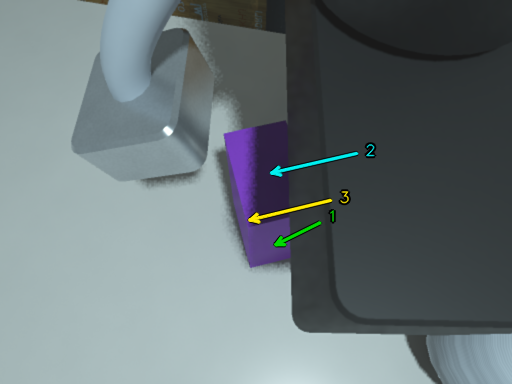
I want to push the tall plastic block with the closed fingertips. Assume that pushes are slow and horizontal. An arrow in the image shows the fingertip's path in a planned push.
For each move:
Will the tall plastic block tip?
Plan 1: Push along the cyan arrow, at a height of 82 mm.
Yes
